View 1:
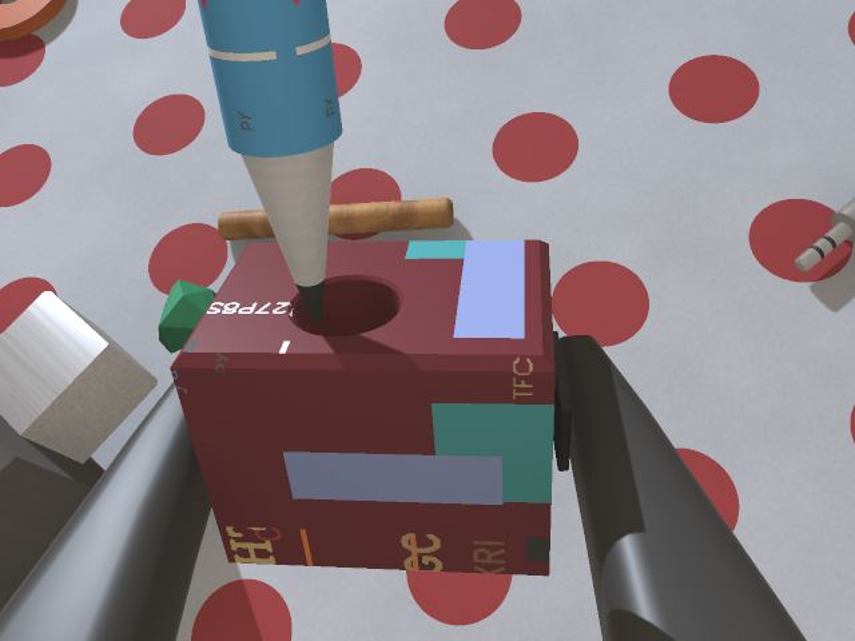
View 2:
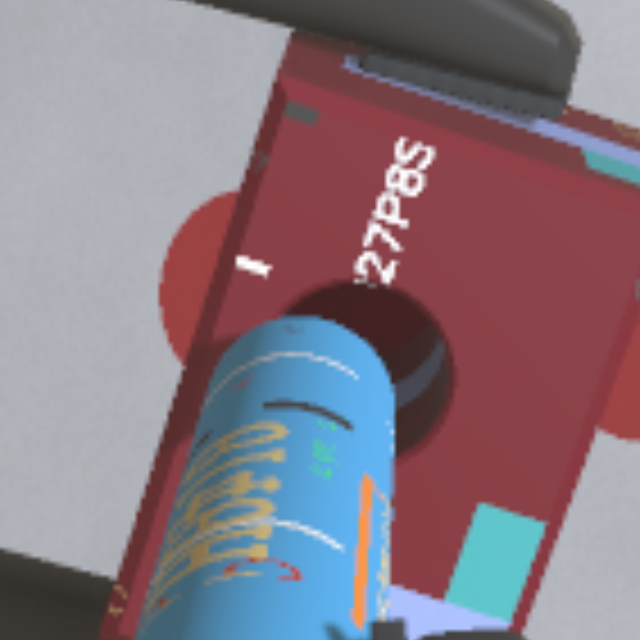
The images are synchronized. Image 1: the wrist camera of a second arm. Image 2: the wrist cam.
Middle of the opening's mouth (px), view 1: (346,303)
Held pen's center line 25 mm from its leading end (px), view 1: (278,94)
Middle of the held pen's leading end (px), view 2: (314,324)
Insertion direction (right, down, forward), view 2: [0.02, -0.30, 0.95]
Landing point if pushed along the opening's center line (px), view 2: (314,323)

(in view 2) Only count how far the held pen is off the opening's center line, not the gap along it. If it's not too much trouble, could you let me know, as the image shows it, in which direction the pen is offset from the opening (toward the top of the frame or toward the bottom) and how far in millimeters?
Toward the top of the frame, 3.6 mm

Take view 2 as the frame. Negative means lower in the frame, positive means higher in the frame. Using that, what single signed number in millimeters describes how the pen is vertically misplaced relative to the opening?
+3.6 mm
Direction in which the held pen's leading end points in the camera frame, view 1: [0.06, 0.84, 0.54]
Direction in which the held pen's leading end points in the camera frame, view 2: [0.02, -0.30, 0.95]
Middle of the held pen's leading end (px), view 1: (316,319)
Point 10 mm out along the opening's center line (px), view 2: (350,418)
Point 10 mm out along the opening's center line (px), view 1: (334,224)
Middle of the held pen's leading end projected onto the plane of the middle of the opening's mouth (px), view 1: (316,321)
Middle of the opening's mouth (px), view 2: (354,377)

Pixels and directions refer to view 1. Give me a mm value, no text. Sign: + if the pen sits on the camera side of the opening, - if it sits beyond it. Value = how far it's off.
2.7
